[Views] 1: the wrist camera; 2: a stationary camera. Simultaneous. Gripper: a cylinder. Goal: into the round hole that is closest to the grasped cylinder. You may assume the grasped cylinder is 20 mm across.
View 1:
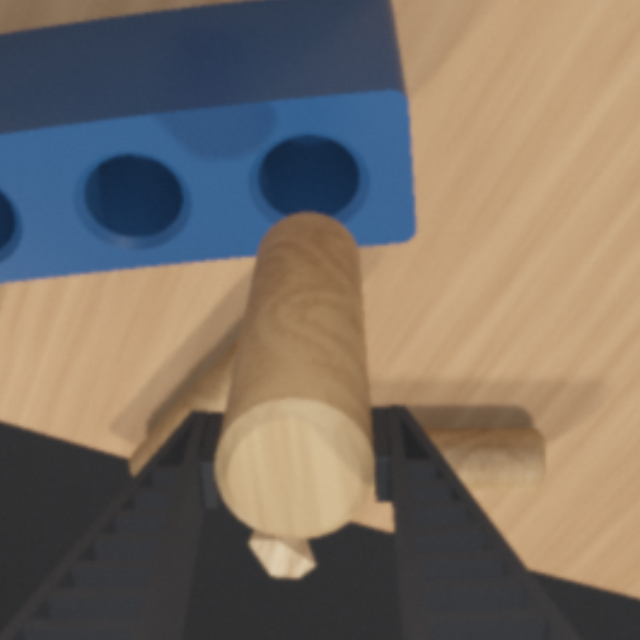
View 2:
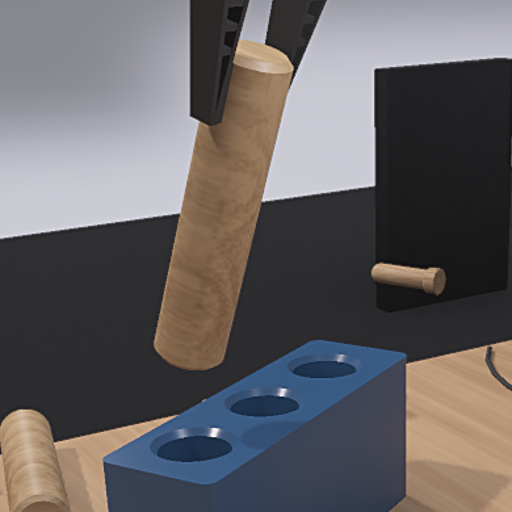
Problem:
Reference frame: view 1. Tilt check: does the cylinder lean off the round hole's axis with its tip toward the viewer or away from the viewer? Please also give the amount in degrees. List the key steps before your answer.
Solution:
If it were straight, the cylinder would be seen about 37° from end-on
It's seen about 18° from end-on
Its back end leans 37 - 18 = 19° toward the viewer, so its tip points away from the viewer
=> Away, 19°
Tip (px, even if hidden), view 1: (308, 259)
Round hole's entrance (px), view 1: (309, 183)
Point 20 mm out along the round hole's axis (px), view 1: (309, 237)
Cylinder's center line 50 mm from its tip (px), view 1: (301, 360)
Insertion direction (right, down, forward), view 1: [-0.04, -0.70, 0.71]
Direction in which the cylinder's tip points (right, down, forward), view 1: [-0.02, -0.44, 0.90]
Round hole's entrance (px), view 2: (194, 444)
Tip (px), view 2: (188, 355)
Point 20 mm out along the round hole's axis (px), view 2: (189, 379)
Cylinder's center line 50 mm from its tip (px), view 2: (224, 191)
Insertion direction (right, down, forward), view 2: [0.03, 0.92, 0.39]
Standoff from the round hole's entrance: 27.2 mm
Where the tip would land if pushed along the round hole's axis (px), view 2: (194, 443)
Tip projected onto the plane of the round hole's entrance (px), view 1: (308, 184)
